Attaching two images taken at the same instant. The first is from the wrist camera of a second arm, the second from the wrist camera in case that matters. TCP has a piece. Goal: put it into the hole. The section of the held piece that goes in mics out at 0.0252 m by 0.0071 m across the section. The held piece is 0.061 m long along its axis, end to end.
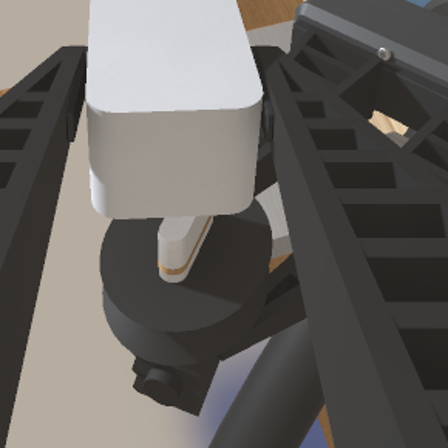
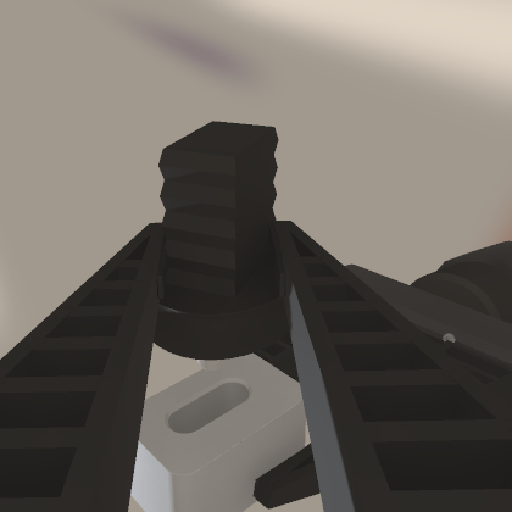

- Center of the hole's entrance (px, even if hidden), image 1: [158, 125]
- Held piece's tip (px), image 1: [187, 204]
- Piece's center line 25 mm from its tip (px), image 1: [187, 274]
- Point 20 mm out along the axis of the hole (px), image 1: [158, 191]
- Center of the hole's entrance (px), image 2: [209, 403]
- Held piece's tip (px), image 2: [223, 344]
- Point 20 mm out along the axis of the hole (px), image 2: [207, 347]
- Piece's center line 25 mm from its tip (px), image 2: [223, 265]
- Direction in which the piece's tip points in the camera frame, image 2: [0.01, 0.94, 0.34]
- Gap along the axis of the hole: 25 mm
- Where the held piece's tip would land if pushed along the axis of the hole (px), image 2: [225, 415]
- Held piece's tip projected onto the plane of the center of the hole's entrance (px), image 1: [189, 125]

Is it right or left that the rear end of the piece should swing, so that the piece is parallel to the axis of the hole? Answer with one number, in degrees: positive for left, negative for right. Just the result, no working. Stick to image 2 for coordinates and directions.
1

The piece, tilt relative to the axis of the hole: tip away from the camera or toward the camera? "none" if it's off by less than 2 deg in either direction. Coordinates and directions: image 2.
none

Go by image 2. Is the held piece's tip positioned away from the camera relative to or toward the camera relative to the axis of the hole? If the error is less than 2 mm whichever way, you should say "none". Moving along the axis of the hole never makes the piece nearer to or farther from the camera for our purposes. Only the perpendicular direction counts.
Toward

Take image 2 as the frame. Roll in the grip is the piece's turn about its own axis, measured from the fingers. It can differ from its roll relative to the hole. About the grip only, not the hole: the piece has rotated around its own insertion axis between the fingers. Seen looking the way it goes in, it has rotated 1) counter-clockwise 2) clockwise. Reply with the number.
2

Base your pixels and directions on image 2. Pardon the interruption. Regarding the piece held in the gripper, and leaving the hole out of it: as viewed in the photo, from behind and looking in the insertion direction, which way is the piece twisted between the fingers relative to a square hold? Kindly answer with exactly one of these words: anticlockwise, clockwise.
clockwise

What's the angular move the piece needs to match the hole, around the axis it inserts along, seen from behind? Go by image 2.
27 degrees clockwise

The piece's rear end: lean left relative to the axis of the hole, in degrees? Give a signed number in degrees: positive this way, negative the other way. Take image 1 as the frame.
-1
